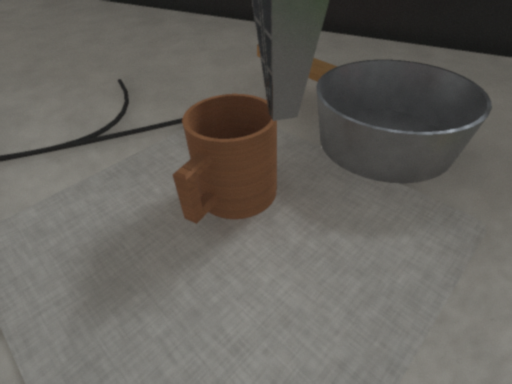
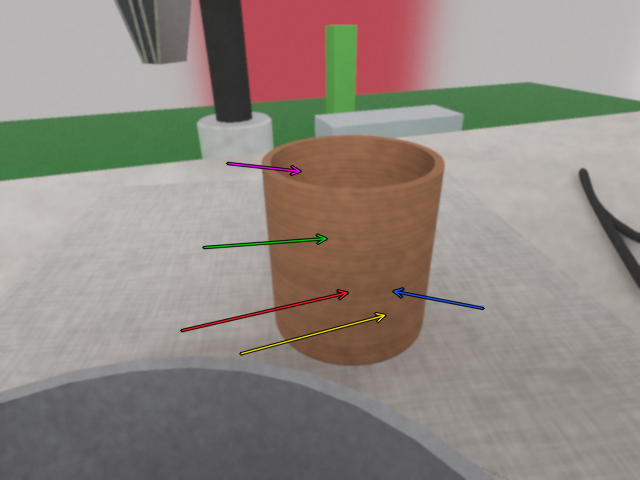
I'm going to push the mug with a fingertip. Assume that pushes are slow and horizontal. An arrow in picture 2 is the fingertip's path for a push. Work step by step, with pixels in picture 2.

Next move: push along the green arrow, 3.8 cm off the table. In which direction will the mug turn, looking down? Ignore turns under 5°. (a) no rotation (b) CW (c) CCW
Center of mass: (344, 246)
Path: (204, 247) to (325, 238)
The line of the push goes through the center of mass.
That leaves almost no lever to turn it.
Answer: a
